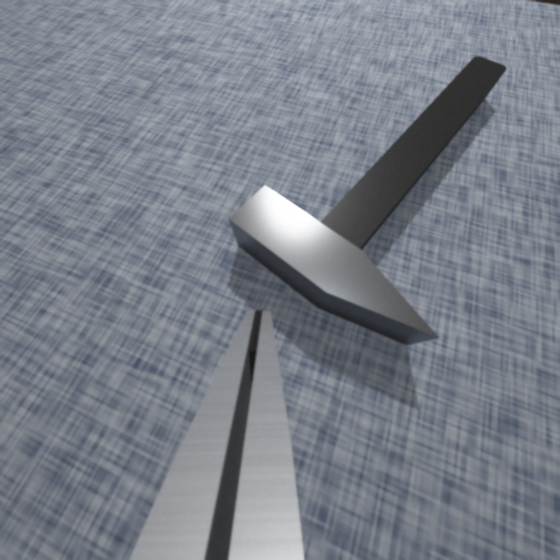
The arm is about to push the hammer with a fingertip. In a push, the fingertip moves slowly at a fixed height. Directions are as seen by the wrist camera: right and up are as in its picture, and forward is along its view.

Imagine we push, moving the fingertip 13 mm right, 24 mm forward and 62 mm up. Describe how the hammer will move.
It slides, and turns clockwise by about 30° (seen from above).

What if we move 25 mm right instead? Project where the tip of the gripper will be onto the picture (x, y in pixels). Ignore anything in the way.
[314, 326]
